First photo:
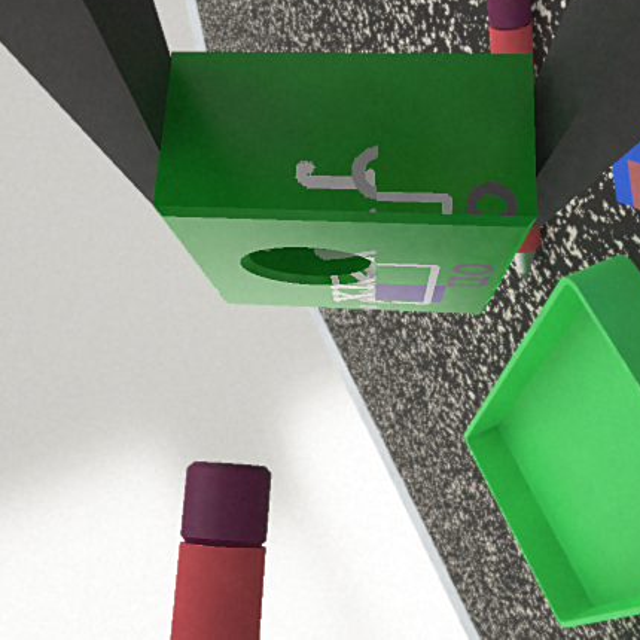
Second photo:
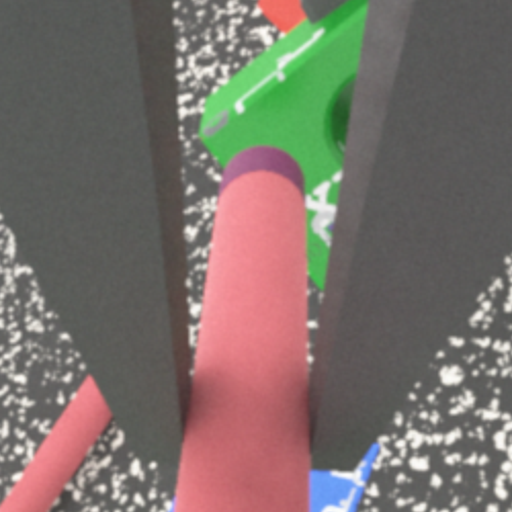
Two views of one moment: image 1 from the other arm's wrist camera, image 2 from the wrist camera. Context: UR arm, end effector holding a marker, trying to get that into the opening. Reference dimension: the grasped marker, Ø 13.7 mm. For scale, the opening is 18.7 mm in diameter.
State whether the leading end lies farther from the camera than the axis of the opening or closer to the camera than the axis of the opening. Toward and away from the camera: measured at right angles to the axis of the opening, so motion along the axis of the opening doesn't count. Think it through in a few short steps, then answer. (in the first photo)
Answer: The first photo: leading end at (229, 464), opening at (309, 267)
The second photo: leading end at (262, 184), opening at (382, 123)
Let g be the gap along the axis, d the offset away from the first photo's camera, and s the offset to the right in the first photo
s ≈ -10.2 mm
In the first photo it looks 32.6 mm out along the axis: 0.96 g + 0.27 d + 0.01 s = 32.6
In the second photo it looks -20.3 mm across the axis (right is positive): -0.96 d + 0.27 s = -20.3
Solving: g = 28.9 mm, d = 18.3 mm
So: Farther
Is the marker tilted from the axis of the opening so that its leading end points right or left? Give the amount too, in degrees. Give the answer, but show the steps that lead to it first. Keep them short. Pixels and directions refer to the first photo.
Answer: Leading end at (229, 464)
20 mm back along its center line: (218, 597)
If it were straight, that would be at (218, 597)
The difference has a component of 0.0 px right
At about 6.47 px/mm, that's 0.0 / 6.47 = 0.0 mm
Its tail end leans asin(0.0 / 20) = 0° that way
So: 0°
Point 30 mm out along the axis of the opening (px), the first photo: (297, 472)
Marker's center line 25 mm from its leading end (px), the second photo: (258, 249)
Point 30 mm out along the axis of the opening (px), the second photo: (393, 186)
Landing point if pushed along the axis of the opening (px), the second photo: (266, 125)
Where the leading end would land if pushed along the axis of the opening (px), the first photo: (244, 291)
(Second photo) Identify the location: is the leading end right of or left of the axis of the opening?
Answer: Left
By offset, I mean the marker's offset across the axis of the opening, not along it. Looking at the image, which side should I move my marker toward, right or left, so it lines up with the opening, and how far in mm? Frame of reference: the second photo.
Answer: Right, 20.8 mm
